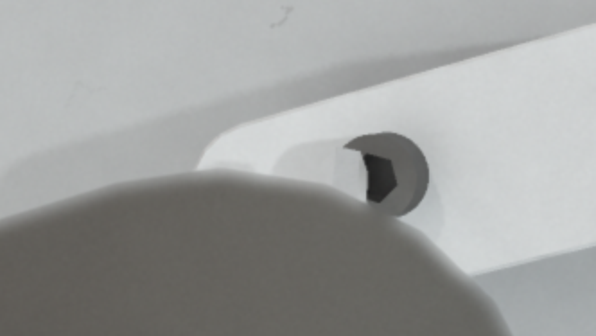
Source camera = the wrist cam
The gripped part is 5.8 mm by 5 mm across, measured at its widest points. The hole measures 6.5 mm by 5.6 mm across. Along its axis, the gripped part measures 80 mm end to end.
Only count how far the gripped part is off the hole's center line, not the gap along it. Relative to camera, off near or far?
Far
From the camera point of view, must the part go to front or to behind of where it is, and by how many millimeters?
To front, 2.0 mm
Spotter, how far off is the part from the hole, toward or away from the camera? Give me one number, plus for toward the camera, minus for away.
-2.0 mm
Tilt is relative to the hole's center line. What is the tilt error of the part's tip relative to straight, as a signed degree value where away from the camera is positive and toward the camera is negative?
+11°
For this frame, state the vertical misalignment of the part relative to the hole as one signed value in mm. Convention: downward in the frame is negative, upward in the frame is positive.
+1.9 mm
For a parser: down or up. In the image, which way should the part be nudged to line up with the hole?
down
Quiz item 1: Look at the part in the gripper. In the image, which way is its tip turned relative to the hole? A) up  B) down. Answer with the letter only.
A
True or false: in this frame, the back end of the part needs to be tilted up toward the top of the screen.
True
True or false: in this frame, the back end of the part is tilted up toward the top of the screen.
False
